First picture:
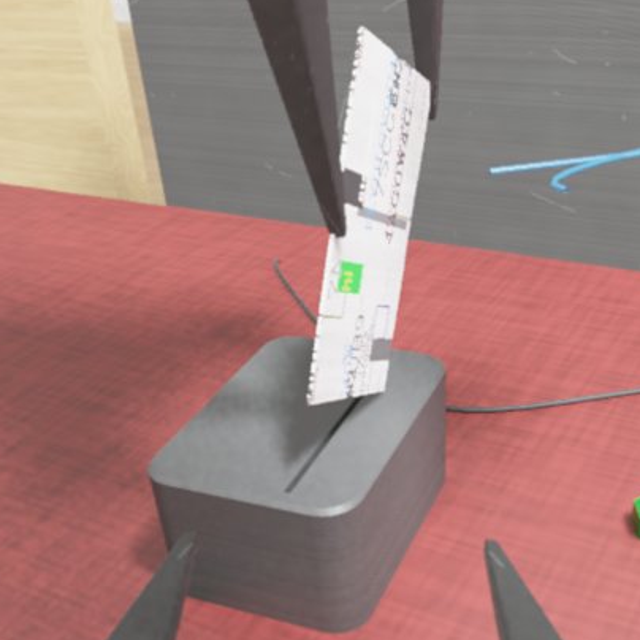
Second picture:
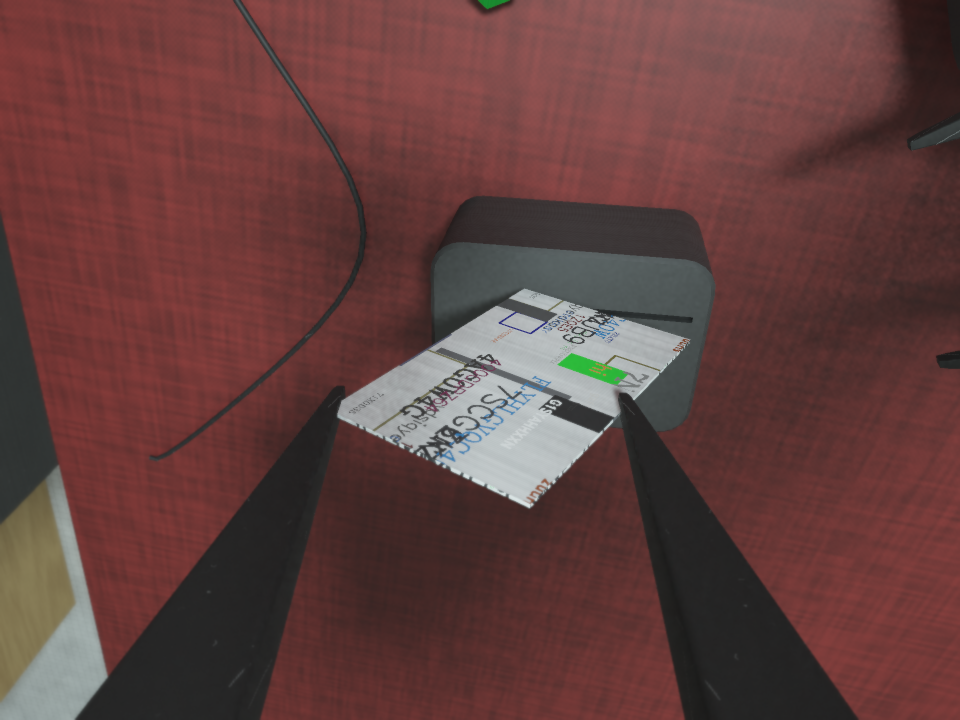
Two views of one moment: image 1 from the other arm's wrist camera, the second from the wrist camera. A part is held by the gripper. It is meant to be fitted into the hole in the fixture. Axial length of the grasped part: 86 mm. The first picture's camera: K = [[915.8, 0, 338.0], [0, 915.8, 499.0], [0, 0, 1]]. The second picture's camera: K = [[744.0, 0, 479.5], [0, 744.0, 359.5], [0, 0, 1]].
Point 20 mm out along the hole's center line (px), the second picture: [602, 344]
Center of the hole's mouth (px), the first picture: [328, 437]
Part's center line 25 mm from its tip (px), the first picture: [362, 304]
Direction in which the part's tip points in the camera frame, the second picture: [0.57, -0.39, 0.73]
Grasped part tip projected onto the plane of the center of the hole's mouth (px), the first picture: [352, 439]
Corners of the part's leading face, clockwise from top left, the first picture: [309, 403], [379, 390], [382, 391], [312, 404]
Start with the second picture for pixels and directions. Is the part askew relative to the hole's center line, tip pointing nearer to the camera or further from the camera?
Further
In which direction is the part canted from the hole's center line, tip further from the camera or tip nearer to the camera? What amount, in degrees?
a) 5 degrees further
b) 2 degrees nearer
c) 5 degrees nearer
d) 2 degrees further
a
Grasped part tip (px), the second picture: [602, 313]
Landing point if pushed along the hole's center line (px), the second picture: [603, 292]
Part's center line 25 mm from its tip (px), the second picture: [561, 345]
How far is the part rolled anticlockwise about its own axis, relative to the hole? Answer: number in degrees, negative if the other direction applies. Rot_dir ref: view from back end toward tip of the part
0
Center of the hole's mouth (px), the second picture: [603, 312]
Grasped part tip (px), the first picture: [349, 396]
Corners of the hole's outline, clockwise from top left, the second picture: [517, 302], [692, 317], [690, 323], [516, 307]
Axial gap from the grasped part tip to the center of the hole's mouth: 14.0 mm
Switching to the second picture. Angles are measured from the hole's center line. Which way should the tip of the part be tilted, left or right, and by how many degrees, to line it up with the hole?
Left, 26 degrees
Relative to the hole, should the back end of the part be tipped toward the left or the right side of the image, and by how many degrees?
Toward the right side, 26 degrees
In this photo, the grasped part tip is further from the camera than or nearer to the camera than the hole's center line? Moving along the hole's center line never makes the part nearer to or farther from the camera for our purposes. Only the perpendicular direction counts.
Nearer
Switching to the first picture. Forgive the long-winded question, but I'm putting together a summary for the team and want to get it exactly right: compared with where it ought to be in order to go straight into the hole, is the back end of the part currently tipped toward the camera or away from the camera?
Away
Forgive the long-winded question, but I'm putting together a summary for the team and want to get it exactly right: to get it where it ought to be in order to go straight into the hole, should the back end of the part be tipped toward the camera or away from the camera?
Toward
